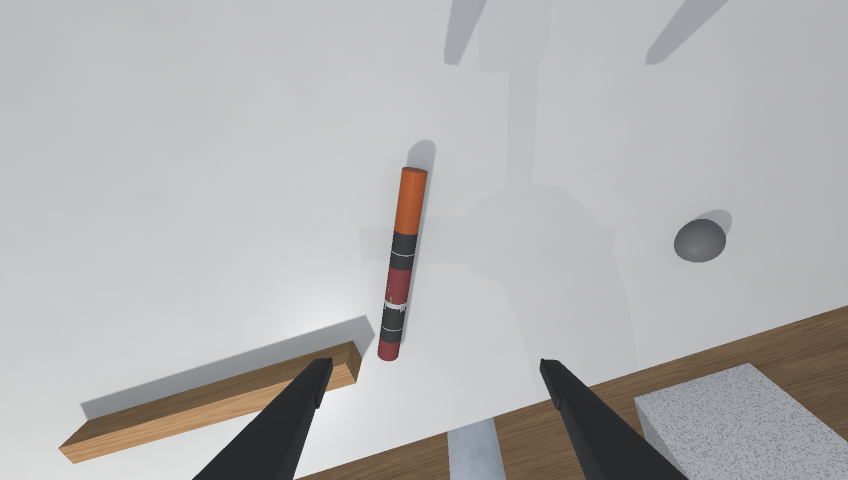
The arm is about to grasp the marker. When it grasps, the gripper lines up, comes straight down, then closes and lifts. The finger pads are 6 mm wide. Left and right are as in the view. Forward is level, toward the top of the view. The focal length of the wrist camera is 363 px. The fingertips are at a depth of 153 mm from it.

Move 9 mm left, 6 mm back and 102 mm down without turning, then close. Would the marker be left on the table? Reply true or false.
false

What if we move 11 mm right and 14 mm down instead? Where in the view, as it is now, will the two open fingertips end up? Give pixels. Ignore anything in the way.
(364, 343) and (555, 344)

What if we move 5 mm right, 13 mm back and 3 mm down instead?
(348, 382) and (545, 383)

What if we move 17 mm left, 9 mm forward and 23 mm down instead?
(306, 314) and (490, 315)

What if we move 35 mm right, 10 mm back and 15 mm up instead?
(414, 409) and (636, 410)
